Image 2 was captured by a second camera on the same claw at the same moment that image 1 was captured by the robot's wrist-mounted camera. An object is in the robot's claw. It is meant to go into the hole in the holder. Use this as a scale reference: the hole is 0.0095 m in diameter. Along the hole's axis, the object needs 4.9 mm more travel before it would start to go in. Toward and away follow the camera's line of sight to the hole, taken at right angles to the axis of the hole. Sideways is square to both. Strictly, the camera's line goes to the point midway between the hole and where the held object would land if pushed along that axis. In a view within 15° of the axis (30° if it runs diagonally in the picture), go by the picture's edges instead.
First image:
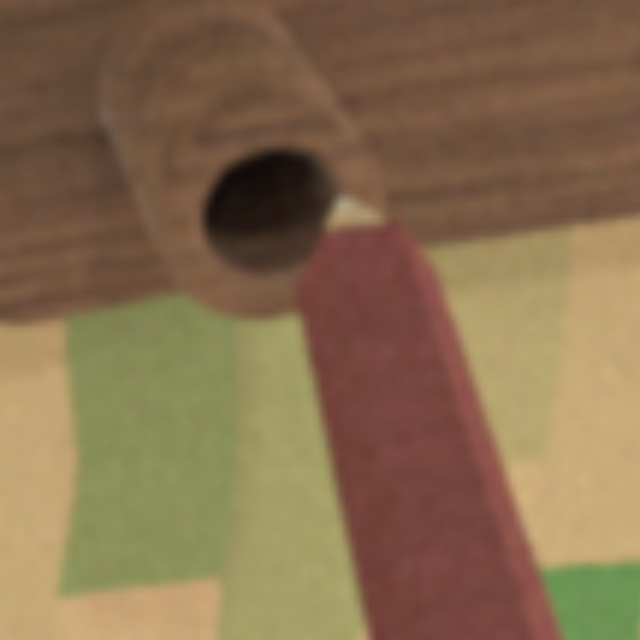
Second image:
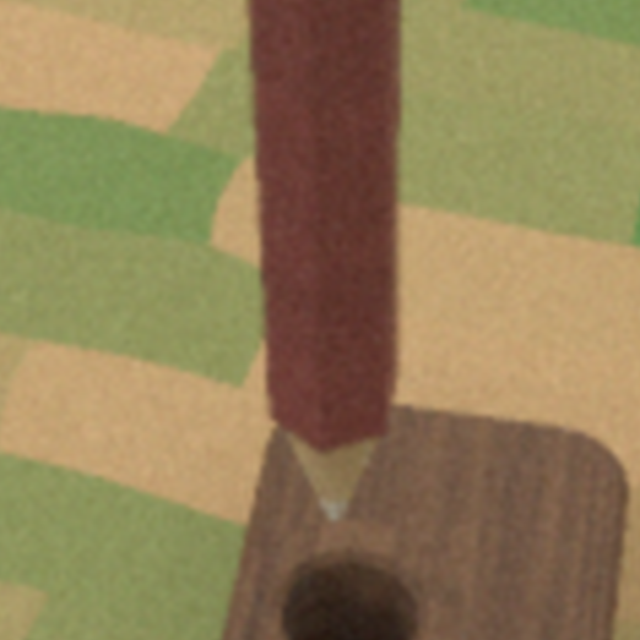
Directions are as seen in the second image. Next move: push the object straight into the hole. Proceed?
Not yet. Tilt the object's rear end 7° away from the viewer, pivoting on its leading end. Shift the object 1.3 mm to the right and 4.4 mm toward the viewer. Then guide it straight in.
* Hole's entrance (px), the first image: (271, 215)
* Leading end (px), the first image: (345, 204)
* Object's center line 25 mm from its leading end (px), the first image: (386, 354)
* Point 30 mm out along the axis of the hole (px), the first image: (369, 392)
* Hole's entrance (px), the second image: (351, 611)
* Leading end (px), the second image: (335, 513)
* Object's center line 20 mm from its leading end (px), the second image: (332, 339)
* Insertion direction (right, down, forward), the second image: [-0.01, 0.75, 0.67]
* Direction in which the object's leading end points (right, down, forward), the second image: [0.02, 0.66, 0.75]
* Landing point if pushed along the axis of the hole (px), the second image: (334, 558)
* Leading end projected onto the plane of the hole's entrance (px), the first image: (330, 180)
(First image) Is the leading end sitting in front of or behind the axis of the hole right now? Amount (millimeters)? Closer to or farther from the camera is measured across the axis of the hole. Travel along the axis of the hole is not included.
In front, 0.1 mm
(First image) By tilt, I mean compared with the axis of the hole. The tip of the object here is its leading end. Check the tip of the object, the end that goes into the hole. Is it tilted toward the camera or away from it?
Away from it
